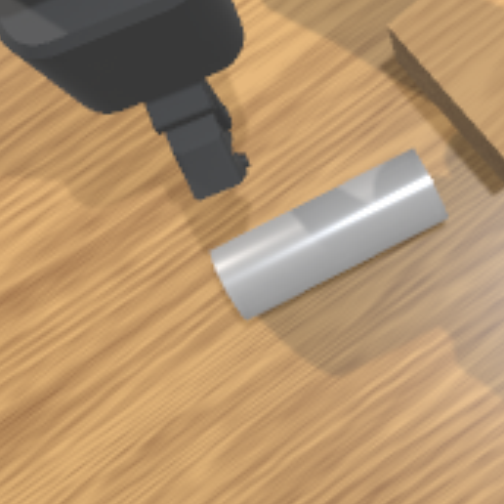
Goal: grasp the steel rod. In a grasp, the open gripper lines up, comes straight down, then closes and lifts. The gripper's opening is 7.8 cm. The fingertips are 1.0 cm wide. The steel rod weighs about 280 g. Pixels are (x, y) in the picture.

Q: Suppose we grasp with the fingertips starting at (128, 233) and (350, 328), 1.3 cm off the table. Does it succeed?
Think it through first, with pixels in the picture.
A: Way in: clear.
The fingers overlap it by 1.2 cm from their tips.
They meet a corner or a slope.
That's too steep for friction to hold.
Answer: No.
